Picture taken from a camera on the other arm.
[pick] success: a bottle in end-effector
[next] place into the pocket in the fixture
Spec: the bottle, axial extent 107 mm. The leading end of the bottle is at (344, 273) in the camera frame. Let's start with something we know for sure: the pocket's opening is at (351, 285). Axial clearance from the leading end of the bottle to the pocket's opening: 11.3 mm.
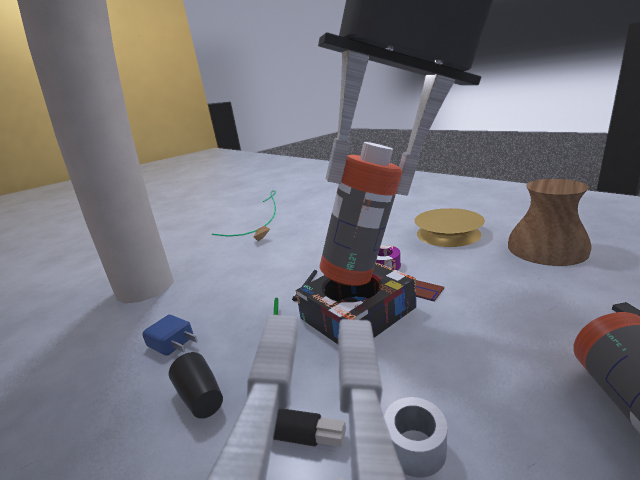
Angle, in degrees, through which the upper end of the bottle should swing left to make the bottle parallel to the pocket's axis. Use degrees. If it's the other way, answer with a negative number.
19.0

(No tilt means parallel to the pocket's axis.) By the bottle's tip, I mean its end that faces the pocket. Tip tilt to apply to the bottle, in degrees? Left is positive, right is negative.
-19.0°

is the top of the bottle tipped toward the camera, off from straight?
no

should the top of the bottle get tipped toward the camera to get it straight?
yes

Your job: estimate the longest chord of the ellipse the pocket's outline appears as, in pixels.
55 px

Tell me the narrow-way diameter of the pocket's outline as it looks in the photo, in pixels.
29 px

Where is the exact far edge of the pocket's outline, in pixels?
(349, 271)

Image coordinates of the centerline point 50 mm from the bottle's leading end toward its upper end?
(359, 217)

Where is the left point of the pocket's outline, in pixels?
(324, 288)

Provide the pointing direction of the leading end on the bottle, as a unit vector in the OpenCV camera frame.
[-0.21, 0.91, 0.35]

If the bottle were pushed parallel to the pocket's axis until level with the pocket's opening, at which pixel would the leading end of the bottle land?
(345, 285)
